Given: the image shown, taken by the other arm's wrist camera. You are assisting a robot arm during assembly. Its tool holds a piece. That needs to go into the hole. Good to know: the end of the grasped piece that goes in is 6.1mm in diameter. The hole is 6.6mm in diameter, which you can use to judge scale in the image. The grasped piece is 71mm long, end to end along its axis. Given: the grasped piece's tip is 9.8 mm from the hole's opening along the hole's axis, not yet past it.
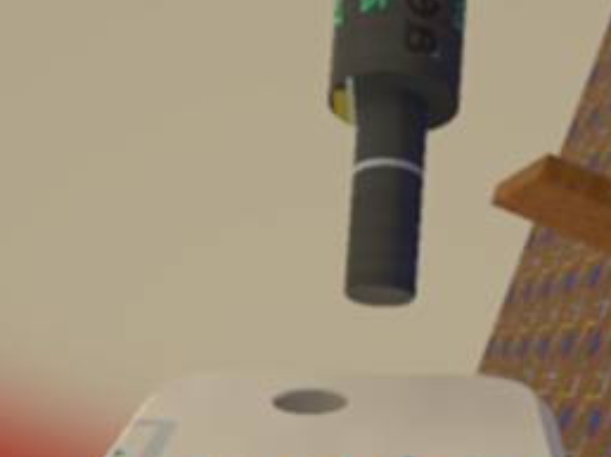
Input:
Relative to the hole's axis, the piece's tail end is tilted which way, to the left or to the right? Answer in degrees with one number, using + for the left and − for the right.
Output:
-4.8
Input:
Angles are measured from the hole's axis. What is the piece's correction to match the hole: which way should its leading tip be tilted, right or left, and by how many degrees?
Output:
Right, 4.8 degrees
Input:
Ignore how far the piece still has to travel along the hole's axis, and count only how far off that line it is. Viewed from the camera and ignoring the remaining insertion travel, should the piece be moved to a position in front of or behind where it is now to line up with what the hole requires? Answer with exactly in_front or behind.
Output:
behind
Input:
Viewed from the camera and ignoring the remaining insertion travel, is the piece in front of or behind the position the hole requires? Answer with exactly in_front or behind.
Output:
in_front
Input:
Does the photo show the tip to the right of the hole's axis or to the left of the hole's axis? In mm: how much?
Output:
6.1 mm right
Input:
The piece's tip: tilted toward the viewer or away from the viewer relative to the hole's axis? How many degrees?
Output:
31.7° toward
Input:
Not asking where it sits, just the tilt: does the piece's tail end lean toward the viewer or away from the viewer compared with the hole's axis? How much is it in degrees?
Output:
31.7° away
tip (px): (379, 297)
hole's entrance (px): (311, 400)
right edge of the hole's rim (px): (347, 399)
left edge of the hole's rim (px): (274, 400)
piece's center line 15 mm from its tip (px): (391, 127)
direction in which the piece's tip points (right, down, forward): [-0.07, 0.99, -0.11]
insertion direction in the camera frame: [0.01, 0.90, 0.43]
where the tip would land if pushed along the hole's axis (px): (379, 406)
